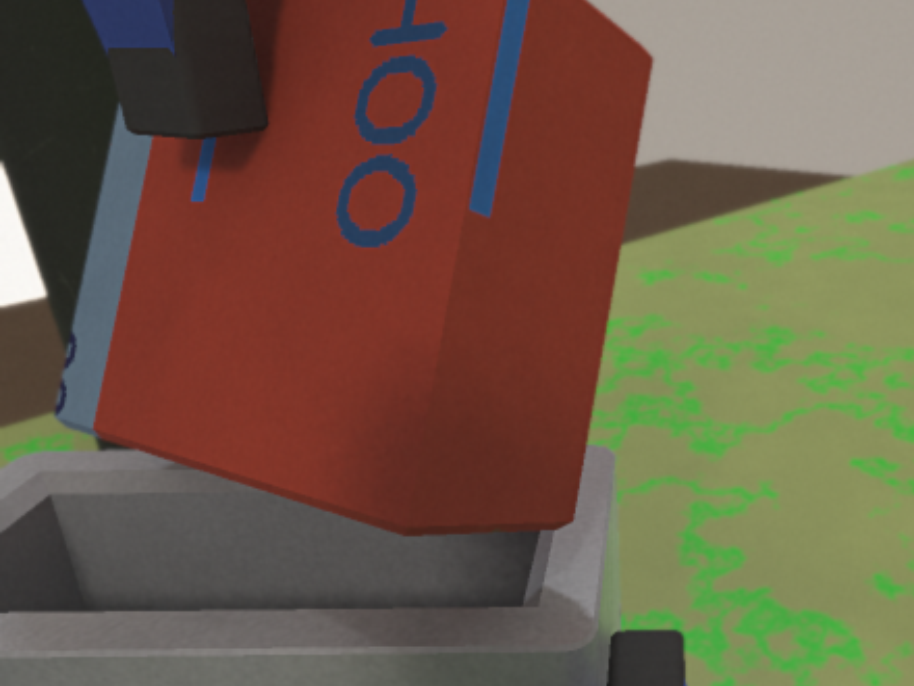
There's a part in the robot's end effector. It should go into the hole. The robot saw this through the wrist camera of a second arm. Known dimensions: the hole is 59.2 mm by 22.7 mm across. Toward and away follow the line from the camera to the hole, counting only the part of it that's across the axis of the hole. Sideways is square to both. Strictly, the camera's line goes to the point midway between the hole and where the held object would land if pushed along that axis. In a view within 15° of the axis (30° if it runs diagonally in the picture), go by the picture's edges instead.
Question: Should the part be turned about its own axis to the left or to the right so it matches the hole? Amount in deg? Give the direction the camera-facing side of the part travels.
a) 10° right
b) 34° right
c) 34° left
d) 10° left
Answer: b
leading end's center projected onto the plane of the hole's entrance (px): [303, 530]
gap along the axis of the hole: 6.7 mm
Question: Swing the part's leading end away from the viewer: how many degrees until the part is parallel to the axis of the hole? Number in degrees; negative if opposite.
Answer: 18
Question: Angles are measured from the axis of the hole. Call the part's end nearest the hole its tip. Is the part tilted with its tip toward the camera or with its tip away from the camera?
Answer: It's tilted 18° with its tip toward the camera.
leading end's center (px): [292, 474]
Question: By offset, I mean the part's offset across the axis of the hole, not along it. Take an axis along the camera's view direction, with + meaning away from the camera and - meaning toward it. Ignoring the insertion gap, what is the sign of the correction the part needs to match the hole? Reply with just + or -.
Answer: +
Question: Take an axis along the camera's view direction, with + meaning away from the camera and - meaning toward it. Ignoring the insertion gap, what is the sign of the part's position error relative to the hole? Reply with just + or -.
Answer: -
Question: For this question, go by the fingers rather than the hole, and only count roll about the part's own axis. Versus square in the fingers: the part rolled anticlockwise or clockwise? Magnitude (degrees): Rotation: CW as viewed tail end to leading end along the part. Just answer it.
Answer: 2° clockwise
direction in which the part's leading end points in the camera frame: [-0.17, 0.98, -0.06]
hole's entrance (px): [255, 529]
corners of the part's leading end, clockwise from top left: [65, 427], [225, 437], [557, 529], [405, 536]
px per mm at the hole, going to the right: 10.6
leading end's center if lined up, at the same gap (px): [242, 474]
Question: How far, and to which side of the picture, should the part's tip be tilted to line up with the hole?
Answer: 21° to the right
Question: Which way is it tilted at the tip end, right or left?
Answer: left
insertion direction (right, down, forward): [0.01, 0.93, 0.37]
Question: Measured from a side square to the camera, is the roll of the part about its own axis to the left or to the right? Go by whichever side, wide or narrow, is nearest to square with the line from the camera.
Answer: right
